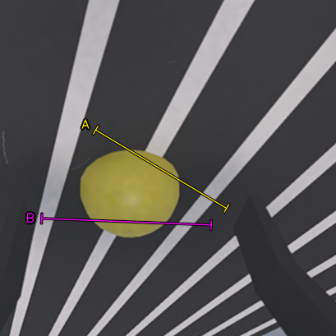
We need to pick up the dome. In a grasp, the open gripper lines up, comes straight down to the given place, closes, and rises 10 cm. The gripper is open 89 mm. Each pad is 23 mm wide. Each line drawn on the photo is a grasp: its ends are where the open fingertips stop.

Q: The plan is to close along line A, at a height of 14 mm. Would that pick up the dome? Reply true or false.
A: false
